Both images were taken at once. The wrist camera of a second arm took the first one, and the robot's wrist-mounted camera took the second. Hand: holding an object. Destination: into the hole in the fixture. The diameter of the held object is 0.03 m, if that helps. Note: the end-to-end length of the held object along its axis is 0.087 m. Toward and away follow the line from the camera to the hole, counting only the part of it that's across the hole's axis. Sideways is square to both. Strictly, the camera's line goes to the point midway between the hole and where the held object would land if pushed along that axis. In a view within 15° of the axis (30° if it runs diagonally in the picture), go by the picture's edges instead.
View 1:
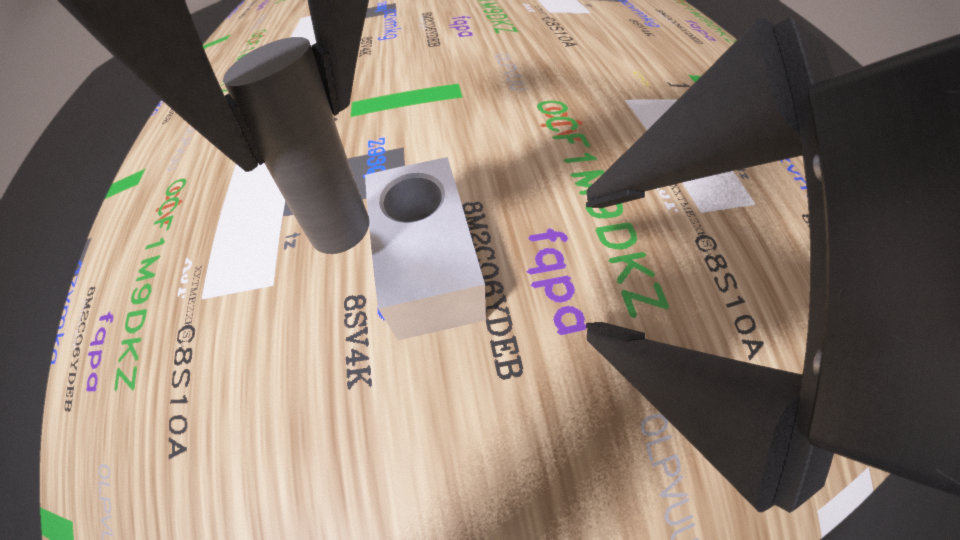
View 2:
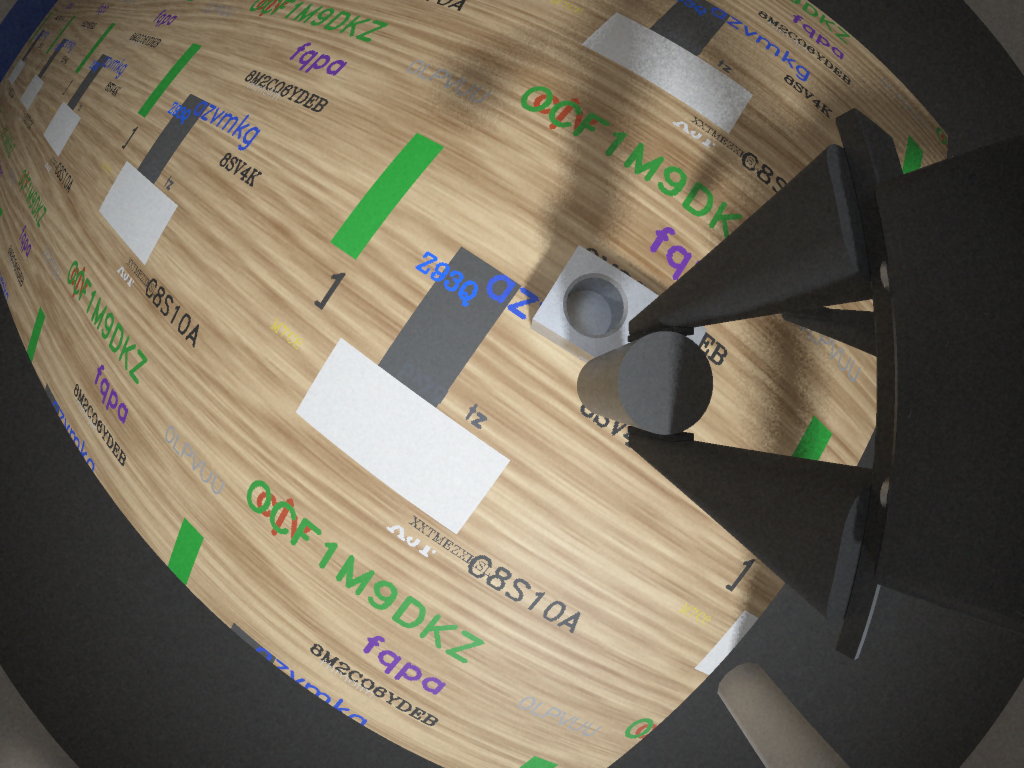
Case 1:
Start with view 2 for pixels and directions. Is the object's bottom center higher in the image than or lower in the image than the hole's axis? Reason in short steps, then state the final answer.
Bottom at (607, 385), hole at (596, 305)
Gap along the axis ≈ 16.8 mm
Pushed straight in, it lands at (600, 385)
Its miss has a component of 80.7 px toward the bottom of the picture
Scale that way ≈ 1.89 px/mm
Offset = 80.7 / 1.89 = 42.7 mm
Answer: lower
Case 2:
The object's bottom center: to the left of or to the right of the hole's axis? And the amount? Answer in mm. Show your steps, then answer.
Bottom at (607, 385), hole at (596, 305)
Gap along the axis ≈ 16.8 mm
Pushed straight in, it lands at (600, 385)
Its miss has a component of 3.5 px to the right
Scale that way ≈ 1.85 px/mm
Offset = 3.5 / 1.85 = 1.9 mm
Answer: right, 1.9 mm
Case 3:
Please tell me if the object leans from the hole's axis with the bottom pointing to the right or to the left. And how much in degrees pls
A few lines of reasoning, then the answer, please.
Bottom at (607, 385)
50 mm back along its center line: (634, 384)
If it were straight, that would be at (634, 386)
The difference has a component of 0.0 px to the left
At about 2.56 px/mm, that's 0.0 / 2.56 = 0.0 mm
Its back end leans asin(0.0 / 50) = 0° that way
Answer: 0°
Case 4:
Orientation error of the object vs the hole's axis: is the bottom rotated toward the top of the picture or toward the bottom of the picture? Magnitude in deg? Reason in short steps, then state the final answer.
Bottom at (607, 385)
50 mm back along its center line: (634, 384)
If it were straight, that would be at (634, 386)
The difference has a component of 1.9 px toward the top of the picture
At about 2.69 px/mm, that's 1.9 / 2.69 = 0.7 mm
Its back end leans asin(0.7 / 50) = 1° that way, so its bottom points toward the bottom of the picture
Answer: down, 1°
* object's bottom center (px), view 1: (338, 227)
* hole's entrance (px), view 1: (411, 196)
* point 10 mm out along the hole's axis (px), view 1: (408, 183)
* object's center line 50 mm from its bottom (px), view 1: (300, 144)
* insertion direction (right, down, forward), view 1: [0.02, 0.52, 0.85]
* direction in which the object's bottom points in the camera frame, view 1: [0.01, 0.53, 0.85]
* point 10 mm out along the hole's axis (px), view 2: (599, 301)
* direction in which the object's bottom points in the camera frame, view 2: [0.02, 0.01, 1.00]
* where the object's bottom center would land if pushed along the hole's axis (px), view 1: (349, 247)
